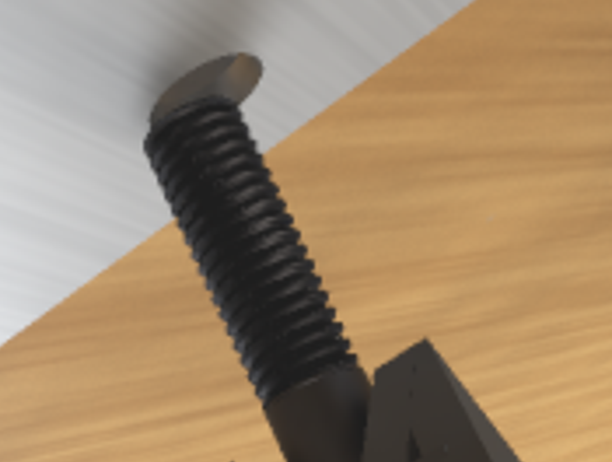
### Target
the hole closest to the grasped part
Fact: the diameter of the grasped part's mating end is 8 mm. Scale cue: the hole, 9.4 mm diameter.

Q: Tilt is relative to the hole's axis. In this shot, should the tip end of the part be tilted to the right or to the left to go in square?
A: It should be tilted to the left.
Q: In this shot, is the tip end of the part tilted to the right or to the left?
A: It's tilted to the right.
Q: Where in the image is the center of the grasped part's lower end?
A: (189, 126)
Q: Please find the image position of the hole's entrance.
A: (206, 95)
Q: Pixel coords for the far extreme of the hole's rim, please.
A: (219, 119)
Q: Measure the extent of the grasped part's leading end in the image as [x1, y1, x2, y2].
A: [141, 94, 237, 155]
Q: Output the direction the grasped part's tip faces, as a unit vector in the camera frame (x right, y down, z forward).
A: [-0.40, -0.89, 0.21]
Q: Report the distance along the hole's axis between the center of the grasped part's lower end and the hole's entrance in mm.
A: 1.3 mm
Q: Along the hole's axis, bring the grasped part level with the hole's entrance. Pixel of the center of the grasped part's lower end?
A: (181, 111)
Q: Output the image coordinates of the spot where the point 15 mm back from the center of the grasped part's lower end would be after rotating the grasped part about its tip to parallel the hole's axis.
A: (283, 296)
